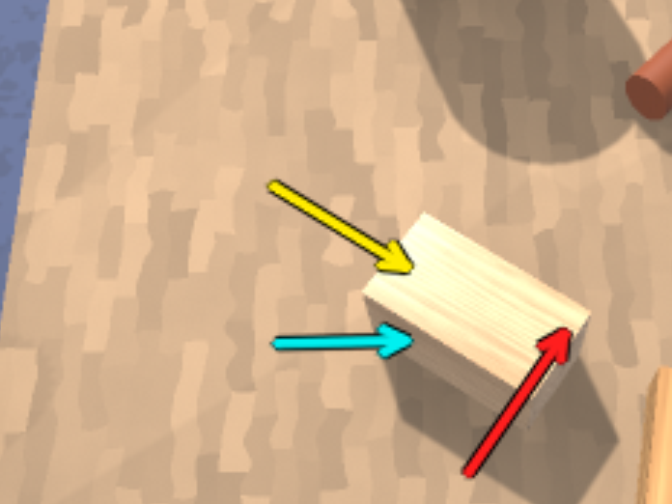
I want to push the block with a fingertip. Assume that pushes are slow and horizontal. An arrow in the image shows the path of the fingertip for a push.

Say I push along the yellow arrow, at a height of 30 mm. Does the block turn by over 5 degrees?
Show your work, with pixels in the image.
The push goes from (273, 185) to (406, 267).
In the image, it goes mostly right.
The center of mass is at (476, 324). Projected to the push's height, it's at (476, 308).
The push's line passes through the center of mass.
Pushing right, through the center of mass, slides it with almost no turn.
Answer: No.
